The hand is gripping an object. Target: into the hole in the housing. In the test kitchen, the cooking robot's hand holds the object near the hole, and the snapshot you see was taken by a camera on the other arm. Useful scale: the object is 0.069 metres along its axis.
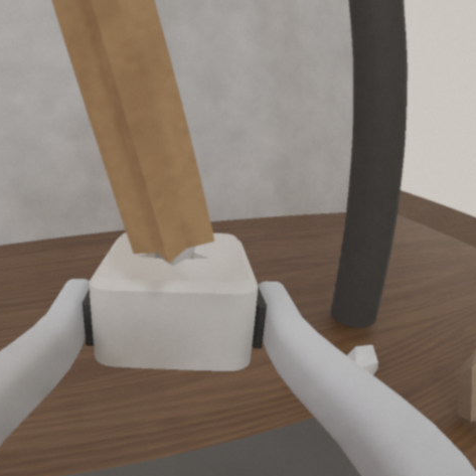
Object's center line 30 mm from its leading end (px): [117, 39]
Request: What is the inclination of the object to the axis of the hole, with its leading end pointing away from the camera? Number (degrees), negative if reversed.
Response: 11
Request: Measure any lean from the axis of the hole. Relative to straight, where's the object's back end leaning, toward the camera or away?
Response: It's leaning toward the camera.
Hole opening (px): [174, 253]
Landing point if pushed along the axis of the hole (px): [174, 303]
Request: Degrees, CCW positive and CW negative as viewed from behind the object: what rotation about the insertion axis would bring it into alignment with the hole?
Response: 6°
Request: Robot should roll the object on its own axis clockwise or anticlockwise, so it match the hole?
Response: anticlockwise
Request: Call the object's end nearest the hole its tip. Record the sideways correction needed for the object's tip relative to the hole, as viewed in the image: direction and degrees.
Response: Left, 14°
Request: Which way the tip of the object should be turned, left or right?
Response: It should be turned to the left.
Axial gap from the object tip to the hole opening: 10.0 mm
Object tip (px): [174, 241]
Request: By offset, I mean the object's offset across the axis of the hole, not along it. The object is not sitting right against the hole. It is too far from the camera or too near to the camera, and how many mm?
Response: Too near to the camera, by 26.4 mm.
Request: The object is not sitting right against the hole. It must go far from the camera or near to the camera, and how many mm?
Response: Far from the camera, by 26.4 mm.
